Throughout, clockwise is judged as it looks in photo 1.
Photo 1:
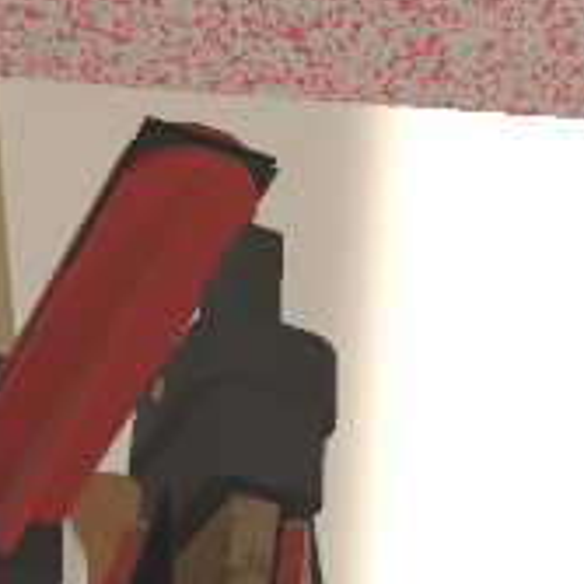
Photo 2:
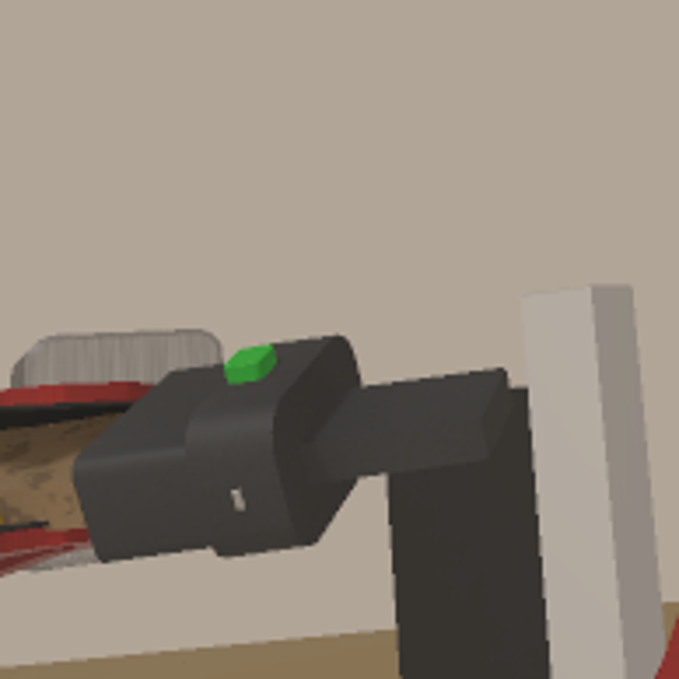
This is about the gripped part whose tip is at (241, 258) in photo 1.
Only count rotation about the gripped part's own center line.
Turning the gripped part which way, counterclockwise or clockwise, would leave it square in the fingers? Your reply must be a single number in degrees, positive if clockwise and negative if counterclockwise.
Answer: -29

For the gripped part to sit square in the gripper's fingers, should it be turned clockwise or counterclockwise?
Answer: Counterclockwise
